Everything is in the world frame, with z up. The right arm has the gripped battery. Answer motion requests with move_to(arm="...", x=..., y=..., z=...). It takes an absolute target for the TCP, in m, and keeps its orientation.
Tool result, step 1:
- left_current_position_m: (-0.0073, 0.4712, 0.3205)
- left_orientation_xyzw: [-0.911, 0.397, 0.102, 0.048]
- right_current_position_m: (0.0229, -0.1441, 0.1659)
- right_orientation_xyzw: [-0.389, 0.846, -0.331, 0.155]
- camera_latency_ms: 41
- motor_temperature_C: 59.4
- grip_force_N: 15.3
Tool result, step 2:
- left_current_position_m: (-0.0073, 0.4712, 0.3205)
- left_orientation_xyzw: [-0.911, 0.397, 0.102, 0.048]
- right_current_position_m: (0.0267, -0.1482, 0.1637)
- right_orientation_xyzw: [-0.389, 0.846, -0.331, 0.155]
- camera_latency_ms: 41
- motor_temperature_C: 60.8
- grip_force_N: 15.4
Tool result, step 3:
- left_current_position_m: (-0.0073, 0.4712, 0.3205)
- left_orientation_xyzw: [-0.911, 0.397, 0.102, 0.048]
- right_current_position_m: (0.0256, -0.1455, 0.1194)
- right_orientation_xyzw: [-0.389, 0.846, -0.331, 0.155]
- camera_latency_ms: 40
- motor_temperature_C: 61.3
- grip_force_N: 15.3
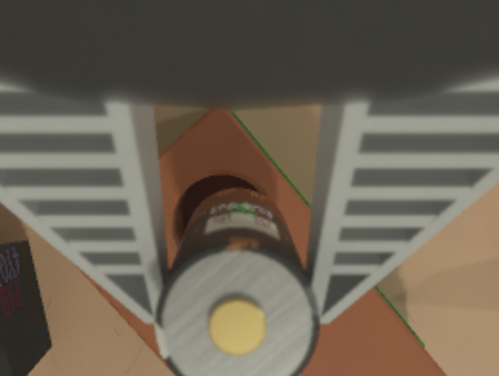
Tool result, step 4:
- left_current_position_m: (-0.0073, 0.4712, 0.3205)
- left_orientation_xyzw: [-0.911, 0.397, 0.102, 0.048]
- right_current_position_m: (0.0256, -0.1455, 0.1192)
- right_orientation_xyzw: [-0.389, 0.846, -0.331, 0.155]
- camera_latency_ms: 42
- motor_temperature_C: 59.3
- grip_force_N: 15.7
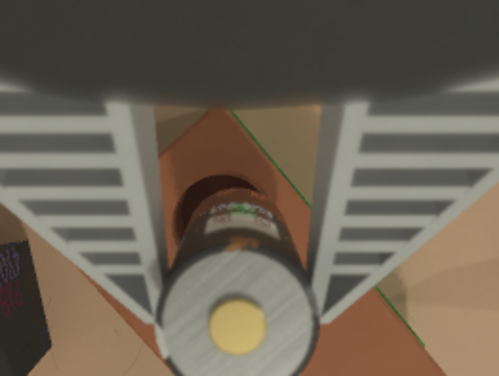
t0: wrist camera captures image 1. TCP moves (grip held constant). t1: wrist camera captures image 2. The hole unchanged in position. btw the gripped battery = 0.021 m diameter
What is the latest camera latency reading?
42 ms

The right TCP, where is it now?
(0.0256, -0.1455, 0.1192)
